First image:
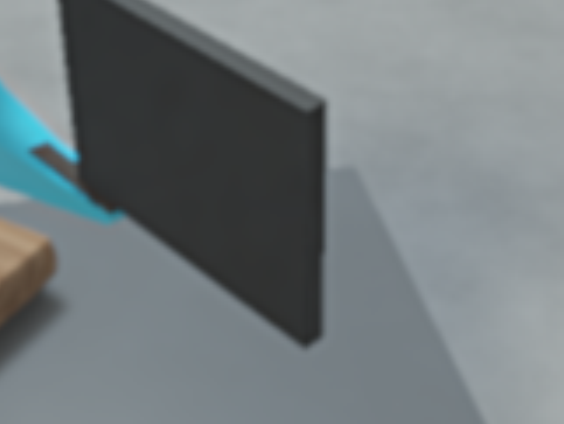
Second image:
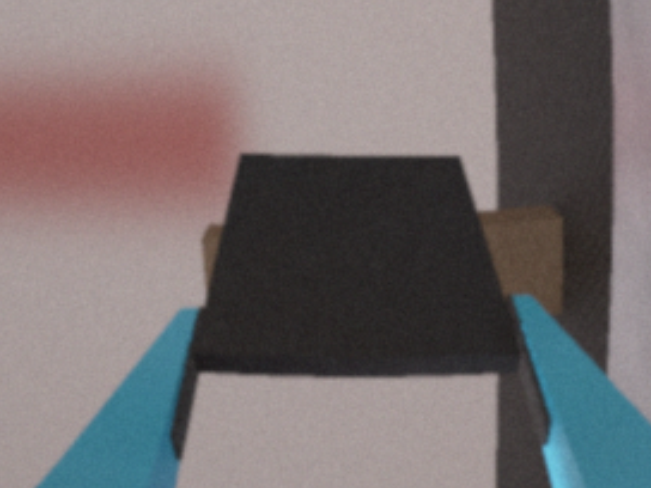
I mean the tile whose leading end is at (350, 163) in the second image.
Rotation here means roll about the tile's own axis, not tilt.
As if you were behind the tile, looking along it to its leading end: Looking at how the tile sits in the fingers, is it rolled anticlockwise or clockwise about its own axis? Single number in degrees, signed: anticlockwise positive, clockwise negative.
-3

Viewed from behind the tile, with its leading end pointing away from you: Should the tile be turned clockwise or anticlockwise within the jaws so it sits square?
anticlockwise

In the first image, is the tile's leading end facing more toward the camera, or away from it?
toward

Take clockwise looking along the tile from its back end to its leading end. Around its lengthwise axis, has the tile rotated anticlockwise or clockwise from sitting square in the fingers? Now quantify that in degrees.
clockwise, 3 degrees
